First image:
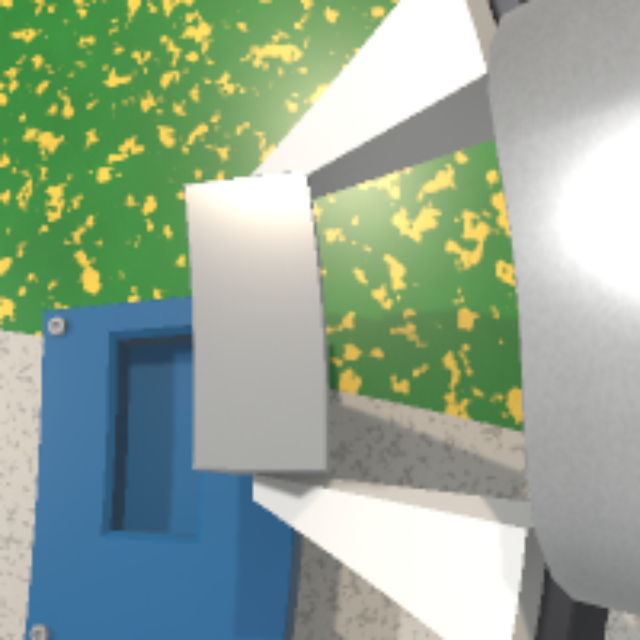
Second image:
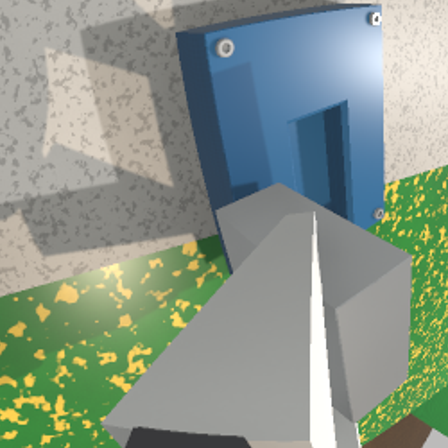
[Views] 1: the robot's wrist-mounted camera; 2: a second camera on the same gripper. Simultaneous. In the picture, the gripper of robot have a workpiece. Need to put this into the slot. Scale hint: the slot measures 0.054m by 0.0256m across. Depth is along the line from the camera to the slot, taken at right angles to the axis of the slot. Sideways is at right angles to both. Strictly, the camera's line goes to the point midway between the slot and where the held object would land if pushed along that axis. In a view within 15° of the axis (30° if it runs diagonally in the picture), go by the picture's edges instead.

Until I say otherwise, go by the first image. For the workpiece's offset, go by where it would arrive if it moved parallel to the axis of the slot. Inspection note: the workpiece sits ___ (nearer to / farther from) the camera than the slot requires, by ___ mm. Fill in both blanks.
Nearer to, 22.4 mm
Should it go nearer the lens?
No
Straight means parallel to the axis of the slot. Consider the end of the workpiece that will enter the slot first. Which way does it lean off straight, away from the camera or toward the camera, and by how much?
Away from the camera, 4°
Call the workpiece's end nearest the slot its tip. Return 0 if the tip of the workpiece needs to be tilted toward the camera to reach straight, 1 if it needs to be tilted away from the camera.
0
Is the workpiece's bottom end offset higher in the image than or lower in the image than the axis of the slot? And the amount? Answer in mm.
32.7 mm higher
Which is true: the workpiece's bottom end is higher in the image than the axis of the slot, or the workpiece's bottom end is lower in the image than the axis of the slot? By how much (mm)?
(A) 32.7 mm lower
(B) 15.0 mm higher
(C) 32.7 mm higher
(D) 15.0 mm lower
C
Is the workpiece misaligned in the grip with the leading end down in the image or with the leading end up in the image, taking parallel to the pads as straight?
Down
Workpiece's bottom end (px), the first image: (282, 367)
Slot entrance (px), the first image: (155, 432)
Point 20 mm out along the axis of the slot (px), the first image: (131, 424)
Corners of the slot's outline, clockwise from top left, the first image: (114, 337), (199, 331), (194, 536), (107, 530)
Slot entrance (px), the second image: (324, 179)
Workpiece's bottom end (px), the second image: (262, 259)
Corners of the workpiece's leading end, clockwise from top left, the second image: (214, 210), (278, 182), (300, 296), (250, 325)
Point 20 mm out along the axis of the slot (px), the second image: (362, 196)
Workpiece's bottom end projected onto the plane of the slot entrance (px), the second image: (256, 254)
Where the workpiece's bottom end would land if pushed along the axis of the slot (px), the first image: (284, 370)
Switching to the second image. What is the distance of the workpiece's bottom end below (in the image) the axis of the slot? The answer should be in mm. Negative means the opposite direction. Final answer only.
37.8
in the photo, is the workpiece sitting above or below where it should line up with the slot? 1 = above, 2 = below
2
